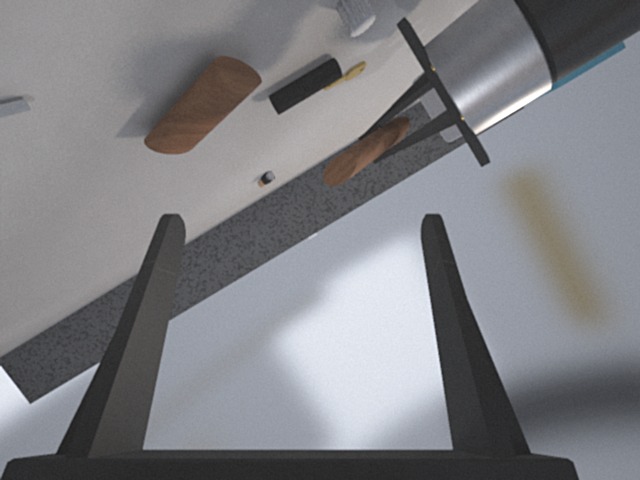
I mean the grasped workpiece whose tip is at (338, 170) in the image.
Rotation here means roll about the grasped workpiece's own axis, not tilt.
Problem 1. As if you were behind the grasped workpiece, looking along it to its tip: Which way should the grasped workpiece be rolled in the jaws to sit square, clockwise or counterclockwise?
counterclockwise
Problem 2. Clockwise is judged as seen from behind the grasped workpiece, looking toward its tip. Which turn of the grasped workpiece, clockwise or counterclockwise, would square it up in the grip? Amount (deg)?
counterclockwise, 4.1 degrees
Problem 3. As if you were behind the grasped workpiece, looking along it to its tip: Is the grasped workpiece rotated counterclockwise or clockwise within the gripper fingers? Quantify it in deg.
clockwise, 4.1 degrees
